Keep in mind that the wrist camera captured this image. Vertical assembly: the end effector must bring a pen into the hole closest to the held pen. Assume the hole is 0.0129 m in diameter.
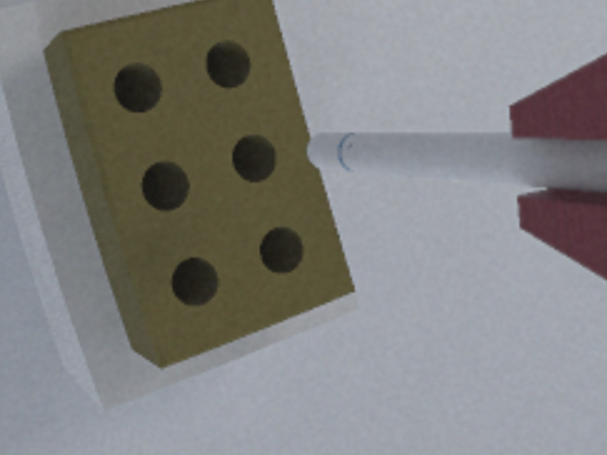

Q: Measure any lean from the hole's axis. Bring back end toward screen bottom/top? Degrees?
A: Toward screen top, 4°
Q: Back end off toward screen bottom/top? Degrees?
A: Toward screen bottom, 4°
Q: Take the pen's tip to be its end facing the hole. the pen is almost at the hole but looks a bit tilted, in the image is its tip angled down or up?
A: its tip is angled up.
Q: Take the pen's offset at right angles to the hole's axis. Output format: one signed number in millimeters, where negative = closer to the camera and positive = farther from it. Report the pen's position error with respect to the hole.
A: 2
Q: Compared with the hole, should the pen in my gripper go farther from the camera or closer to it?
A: It should go closer to the camera.
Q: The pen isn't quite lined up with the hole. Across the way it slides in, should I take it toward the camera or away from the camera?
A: toward
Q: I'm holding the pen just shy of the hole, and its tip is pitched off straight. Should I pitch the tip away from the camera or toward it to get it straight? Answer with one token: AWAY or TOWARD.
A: TOWARD
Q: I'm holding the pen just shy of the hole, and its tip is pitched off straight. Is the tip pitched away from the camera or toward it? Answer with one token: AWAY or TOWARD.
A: AWAY
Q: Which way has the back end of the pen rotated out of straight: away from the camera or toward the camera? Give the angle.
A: Toward the camera, 2°
